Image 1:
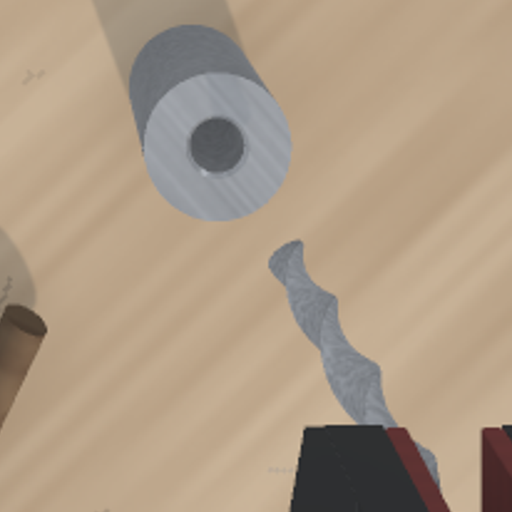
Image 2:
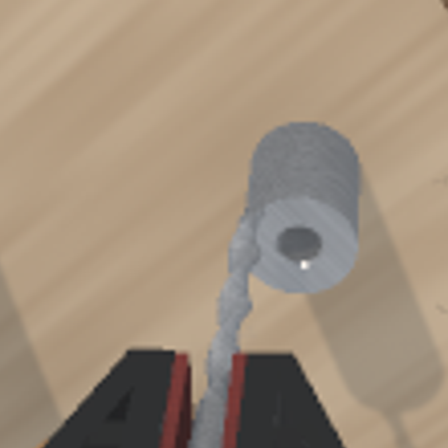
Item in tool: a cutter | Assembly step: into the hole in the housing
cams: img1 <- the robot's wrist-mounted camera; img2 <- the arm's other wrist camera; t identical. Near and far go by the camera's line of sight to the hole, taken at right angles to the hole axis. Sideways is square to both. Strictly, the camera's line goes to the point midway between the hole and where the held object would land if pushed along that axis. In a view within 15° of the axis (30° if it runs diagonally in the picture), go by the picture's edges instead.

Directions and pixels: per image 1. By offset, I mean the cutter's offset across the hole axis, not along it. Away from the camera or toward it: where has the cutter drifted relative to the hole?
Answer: Away from it

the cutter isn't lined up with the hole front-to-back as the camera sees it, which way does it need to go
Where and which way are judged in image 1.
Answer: forward, toward the camera

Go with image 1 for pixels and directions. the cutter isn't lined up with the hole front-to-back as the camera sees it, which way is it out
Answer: back, away from the camera

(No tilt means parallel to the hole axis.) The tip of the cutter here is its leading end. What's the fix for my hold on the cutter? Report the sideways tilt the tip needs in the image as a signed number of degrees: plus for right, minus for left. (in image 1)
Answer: 2°

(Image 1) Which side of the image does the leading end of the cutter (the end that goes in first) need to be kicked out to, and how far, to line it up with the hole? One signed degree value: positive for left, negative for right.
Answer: -2°

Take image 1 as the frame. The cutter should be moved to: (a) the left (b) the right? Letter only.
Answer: a
